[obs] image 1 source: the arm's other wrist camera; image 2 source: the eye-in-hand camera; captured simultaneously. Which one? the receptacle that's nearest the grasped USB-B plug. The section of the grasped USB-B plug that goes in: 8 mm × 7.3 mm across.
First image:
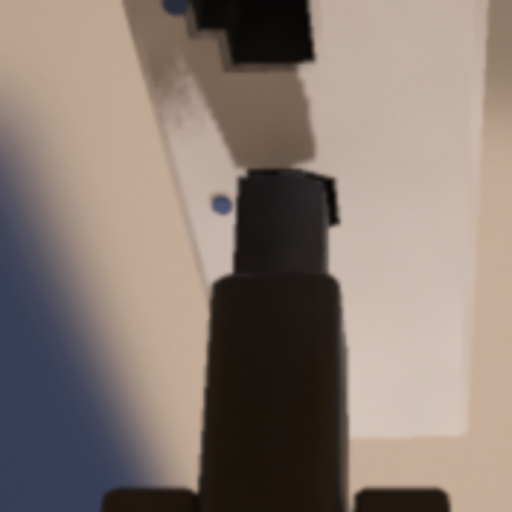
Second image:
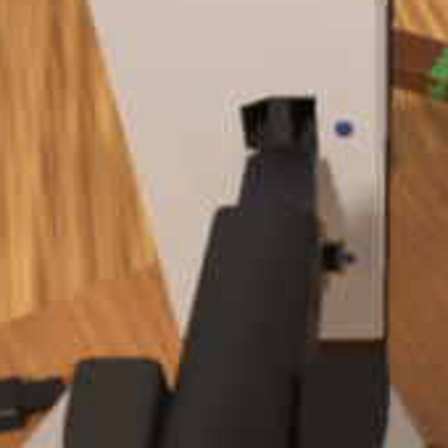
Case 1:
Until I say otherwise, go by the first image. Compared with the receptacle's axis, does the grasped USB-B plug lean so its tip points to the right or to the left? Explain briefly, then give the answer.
Tip at x=285, y=202
20 mm back along its center line: x=280, y=400
If it were straight, that would be at x=269, y=386
The difference has a component of 12.7 px to the right
At about 12.89 px/mm, that's 12.7 / 12.89 = 1.0 mm
Its tail end leans asin(1.0 / 20) = 3° that way, so its tip points to the left
Answer: left

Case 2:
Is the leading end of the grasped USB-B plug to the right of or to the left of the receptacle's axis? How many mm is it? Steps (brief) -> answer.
Tip at x=285, y=202, receptacle at x=295, y=202
Gap along the axis ≈ 3.6 mm
Pushed straight in, it lands at x=287, y=174
Its miss has a component of 9.8 px to the left
Scale that way ≈ 10.89 px/mm
Offset = 9.8 / 10.89 = 0.9 mm
Answer: left, 0.9 mm

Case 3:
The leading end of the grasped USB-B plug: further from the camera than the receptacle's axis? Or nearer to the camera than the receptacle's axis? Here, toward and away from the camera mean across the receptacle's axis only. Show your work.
The first image: tip at x=285, y=202, receptacle at x=295, y=202
The second image: tip at x=283, y=175, receptacle at x=280, y=127
Let g be the gap along the axis, d the offset away from the first image's camera, and s the offset to the right in the first image
s ≈ -0.9 mm
In the first image it looks 0.0 mm out along the axis: 0.71 g + 0.7 d = 0.0
In the second image it looks 5.1 mm out along the axis: 0.68 g - 0.73 d - 0.02 s = 5.1
Solving: g = 3.6 mm, d = -3.6 mm
Answer: nearer

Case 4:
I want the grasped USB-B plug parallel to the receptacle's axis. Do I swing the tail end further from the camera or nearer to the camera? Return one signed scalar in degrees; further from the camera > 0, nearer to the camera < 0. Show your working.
If it were straight, the grasped USB-B plug would be seen about 45° from end-on
It's seen about 51° from end-on
Its tail end leans 51 - 45 = 6° further from the camera, so its tip points nearer to the camera
Answer: -6

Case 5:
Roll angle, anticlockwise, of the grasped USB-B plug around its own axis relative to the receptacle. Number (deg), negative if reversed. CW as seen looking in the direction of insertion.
-1
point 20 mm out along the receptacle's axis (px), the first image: x=281, y=376
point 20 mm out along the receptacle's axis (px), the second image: x=266, y=274
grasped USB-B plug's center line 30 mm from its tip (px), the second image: x=246, y=402
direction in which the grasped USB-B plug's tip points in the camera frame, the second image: [0.05, -0.68, 0.73]
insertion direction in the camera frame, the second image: [0.01, -0.75, 0.66]
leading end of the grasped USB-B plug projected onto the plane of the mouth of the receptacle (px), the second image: x=285, y=152
